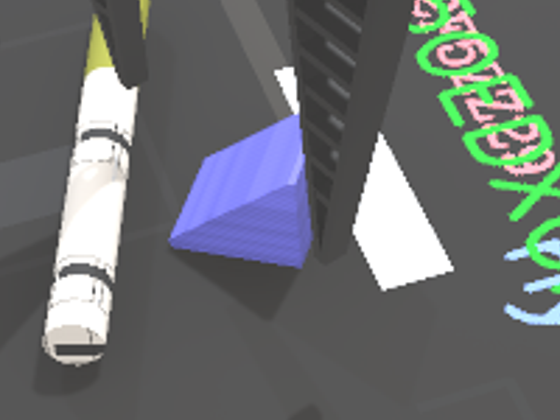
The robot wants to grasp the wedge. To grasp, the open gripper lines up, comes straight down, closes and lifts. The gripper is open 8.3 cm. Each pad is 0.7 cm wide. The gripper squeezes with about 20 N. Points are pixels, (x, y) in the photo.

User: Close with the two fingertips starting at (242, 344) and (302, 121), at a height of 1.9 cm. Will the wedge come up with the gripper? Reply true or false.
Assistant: true
